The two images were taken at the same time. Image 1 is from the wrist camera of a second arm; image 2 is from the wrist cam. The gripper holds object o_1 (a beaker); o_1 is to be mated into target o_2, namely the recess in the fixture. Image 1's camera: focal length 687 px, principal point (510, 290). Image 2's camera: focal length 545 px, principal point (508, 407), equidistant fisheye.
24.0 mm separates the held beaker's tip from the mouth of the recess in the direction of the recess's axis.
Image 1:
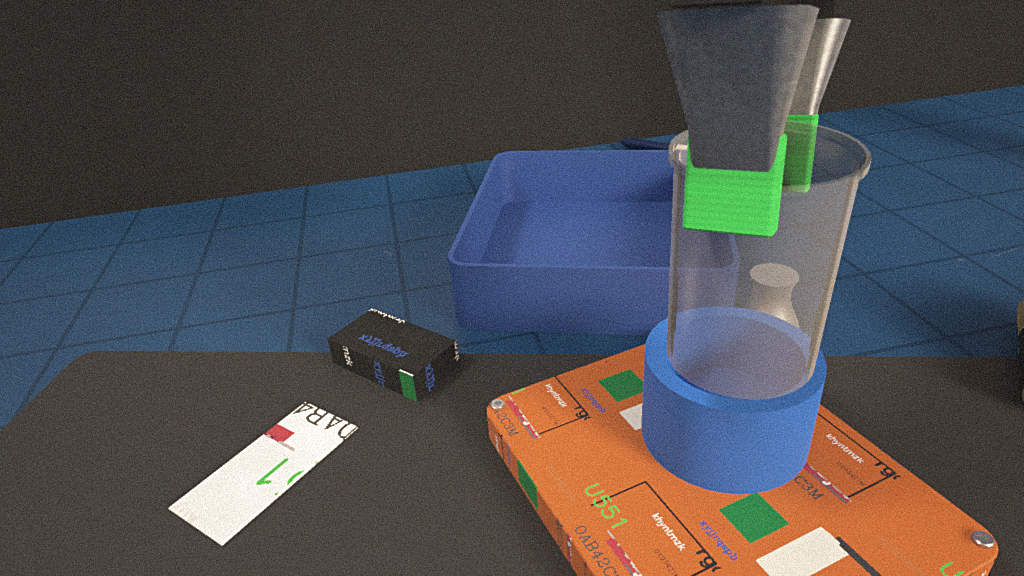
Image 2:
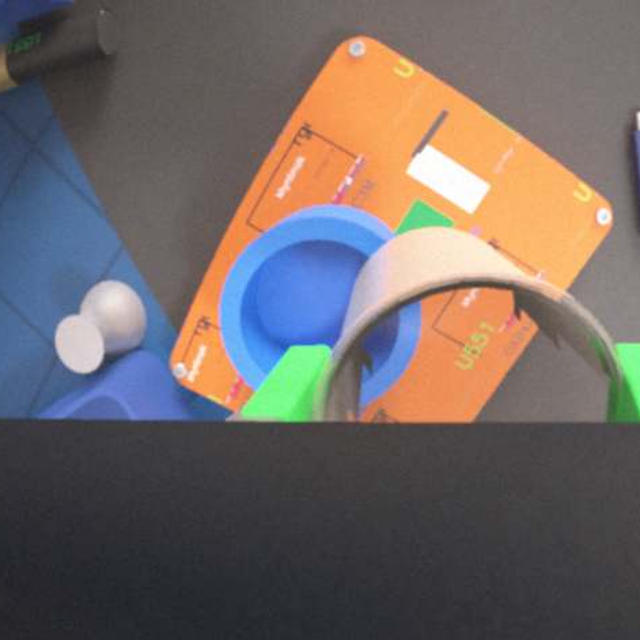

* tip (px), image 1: (738, 352)
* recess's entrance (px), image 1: (732, 353)
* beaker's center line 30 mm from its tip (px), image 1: (751, 259)
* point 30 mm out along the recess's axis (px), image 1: (742, 277)
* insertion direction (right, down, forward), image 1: [0.07, 0.85, 0.53]
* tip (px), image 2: (434, 311)
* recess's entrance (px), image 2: (318, 321)
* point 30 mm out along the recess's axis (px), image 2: (305, 360)
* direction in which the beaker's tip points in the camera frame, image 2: [-0.22, -0.44, 0.87]
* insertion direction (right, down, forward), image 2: [-0.22, -0.44, 0.87]
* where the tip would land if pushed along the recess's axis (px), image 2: (426, 286)
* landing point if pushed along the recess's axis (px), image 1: (729, 416)

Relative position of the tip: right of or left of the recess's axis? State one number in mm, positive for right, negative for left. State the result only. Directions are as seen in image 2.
29.5

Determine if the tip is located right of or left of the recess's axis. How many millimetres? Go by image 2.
right, 29.5 mm

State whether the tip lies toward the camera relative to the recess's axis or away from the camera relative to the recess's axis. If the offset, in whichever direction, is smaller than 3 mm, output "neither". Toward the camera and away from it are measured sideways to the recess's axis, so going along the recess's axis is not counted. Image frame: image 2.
toward

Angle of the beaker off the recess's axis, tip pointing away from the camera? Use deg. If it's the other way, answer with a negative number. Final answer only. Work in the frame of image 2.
0

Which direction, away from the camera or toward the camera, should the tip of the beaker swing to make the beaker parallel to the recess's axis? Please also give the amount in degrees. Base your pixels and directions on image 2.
0°
